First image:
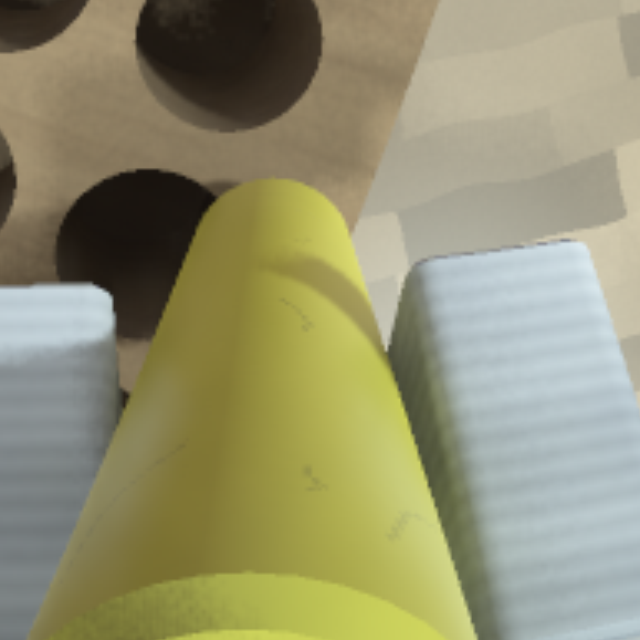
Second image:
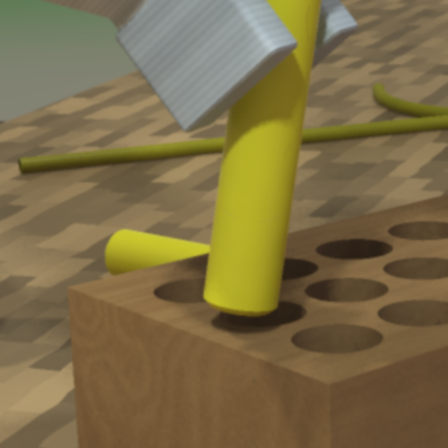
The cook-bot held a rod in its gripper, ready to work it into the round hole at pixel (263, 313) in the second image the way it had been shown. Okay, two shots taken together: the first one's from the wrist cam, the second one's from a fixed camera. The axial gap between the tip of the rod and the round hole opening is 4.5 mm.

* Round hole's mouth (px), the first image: (148,256)
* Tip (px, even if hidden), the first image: (272,252)
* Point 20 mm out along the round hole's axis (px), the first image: (158,333)
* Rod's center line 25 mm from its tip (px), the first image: (269,316)
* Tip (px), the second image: (239,307)
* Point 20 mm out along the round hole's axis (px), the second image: (259,210)
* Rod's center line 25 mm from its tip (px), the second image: (258,172)
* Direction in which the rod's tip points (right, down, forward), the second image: [-0.15, 0.97, 0.21]
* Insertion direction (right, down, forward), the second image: [0.02, 0.96, 0.27]
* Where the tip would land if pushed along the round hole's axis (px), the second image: (240,330)
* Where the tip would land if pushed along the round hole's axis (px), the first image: (265,237)
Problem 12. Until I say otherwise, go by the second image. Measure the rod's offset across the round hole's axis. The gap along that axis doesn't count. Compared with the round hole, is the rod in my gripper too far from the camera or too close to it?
It's too close to the camera.
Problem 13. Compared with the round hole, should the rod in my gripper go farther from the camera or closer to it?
It should go farther from the camera.
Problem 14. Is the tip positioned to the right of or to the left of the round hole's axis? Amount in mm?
4.3 mm left
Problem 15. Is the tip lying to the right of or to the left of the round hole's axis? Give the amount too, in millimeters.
4.3 mm left
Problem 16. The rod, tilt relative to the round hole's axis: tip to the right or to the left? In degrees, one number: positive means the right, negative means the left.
-9.9
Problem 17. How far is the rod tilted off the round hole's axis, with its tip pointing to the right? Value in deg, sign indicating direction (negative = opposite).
-9.9
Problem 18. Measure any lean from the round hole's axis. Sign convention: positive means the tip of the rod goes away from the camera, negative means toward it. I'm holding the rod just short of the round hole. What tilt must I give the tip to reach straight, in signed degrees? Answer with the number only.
3.0
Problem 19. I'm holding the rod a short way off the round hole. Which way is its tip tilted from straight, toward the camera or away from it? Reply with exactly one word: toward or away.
toward
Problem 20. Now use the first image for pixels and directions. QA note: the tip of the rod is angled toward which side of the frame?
Right
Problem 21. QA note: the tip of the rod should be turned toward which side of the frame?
Left
